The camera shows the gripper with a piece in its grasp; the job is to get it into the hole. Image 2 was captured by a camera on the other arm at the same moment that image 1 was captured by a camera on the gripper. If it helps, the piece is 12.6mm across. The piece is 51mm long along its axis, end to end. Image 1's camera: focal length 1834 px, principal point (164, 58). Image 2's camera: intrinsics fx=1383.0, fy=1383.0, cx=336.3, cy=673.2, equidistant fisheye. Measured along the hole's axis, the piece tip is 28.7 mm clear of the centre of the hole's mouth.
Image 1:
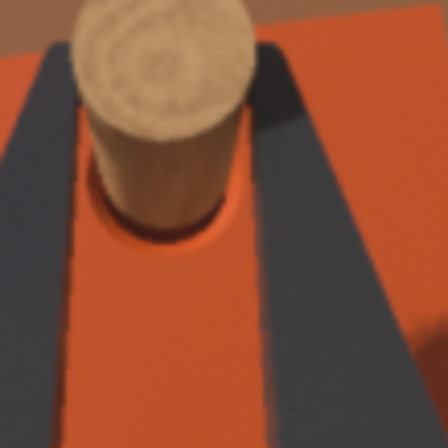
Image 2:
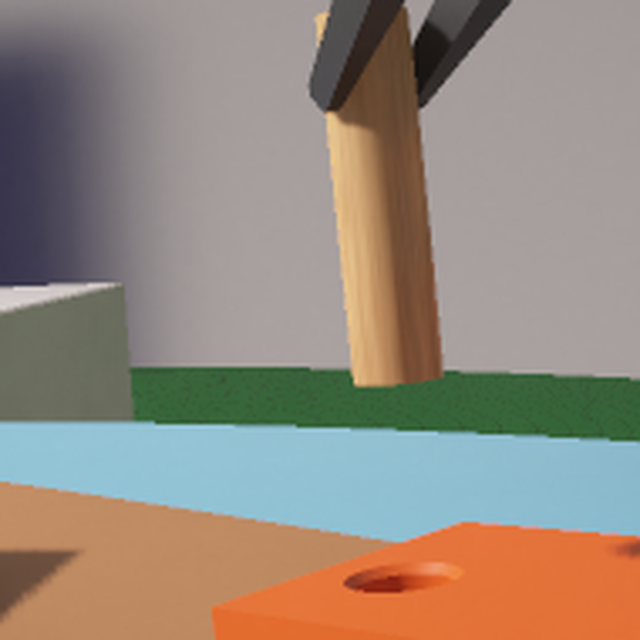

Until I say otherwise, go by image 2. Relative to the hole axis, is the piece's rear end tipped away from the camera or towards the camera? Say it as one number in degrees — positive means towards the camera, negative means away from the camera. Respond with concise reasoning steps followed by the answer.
If it were straight, the piece would be seen about 85° from end-on
It's seen about 84° from end-on
Its rear end leans 85 - 84 = 1° towards the camera, so its leading end points away from the camera
Answer: 1
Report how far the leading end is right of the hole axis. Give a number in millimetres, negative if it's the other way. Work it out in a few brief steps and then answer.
Leading end at (398, 379), hole at (403, 576)
Gap along the axis ≈ 28.7 mm
Pushed straight in, it lands at (418, 579)
Its miss has a component of 14.8 px right
Scale that way ≈ 6.96 px/mm
Offset = 14.8 / 6.96 = 2.1 mm
Answer: 2.1
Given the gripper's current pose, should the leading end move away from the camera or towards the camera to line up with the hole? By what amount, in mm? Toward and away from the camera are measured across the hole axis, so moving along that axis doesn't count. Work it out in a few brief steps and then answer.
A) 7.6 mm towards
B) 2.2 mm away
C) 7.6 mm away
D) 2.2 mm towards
Leading end at (398, 379), hole at (403, 576)
Gap along the axis ≈ 28.7 mm
Pushed straight in, it lands at (418, 579)
Its miss has a component of 3.7 px towards the camera
Scale that way ≈ 1.65 px/mm
Offset = 3.7 / 1.65 = 2.2 mm
Answer: B
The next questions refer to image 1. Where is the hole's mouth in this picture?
(164, 177)
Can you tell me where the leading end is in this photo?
(166, 162)
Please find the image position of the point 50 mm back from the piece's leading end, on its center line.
(163, 52)
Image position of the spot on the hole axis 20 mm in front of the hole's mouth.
(164, 146)
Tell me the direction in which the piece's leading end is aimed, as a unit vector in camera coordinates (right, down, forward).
[0.00, 0.20, 0.98]
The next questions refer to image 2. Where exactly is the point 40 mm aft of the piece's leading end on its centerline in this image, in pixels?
(370, 93)
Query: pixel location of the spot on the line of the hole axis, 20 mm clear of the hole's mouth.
(389, 440)
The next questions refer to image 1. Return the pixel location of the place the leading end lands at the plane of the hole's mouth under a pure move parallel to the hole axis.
(166, 205)
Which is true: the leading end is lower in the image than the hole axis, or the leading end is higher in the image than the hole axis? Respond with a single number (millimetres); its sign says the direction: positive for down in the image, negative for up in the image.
3.1
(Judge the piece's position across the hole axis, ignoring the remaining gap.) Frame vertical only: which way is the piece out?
Toward the bottom
